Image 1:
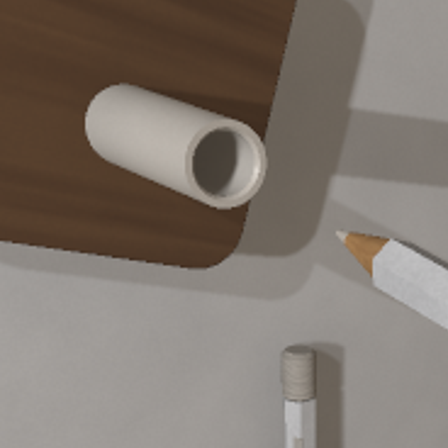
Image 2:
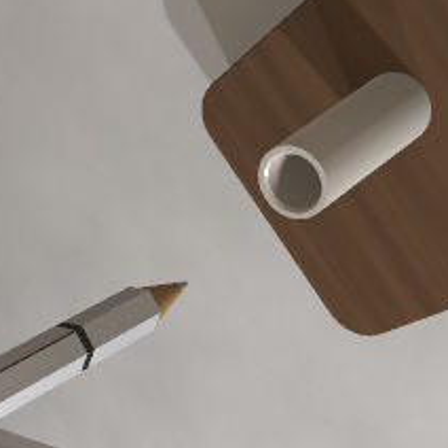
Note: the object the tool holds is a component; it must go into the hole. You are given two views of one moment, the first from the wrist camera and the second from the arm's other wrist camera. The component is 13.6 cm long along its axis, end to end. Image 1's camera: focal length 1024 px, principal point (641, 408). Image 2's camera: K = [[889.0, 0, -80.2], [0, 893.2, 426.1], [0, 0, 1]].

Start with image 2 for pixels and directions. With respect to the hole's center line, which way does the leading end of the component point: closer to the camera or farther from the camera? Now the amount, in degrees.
7 degrees farther
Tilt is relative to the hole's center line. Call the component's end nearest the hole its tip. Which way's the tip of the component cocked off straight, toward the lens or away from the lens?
Away
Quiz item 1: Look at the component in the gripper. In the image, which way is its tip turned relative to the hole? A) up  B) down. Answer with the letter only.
B
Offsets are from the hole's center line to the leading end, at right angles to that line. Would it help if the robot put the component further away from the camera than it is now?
Yes
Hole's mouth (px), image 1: (226, 164)
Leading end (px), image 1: (338, 232)
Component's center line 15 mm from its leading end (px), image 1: (404, 270)
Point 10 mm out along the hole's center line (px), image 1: (258, 176)
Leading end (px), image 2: (186, 283)
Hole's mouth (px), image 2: (292, 183)
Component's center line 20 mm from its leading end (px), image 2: (112, 324)
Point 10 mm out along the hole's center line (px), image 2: (260, 205)
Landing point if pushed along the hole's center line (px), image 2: (313, 189)
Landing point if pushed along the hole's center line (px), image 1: (205, 178)
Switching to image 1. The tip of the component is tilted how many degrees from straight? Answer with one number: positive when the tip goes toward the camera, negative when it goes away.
+7°
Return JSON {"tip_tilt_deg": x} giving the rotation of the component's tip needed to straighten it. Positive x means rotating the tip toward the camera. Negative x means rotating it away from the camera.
{"tip_tilt_deg": -7}
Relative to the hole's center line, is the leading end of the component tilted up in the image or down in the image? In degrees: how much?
6 degrees up
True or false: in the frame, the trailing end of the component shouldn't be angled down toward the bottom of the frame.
True
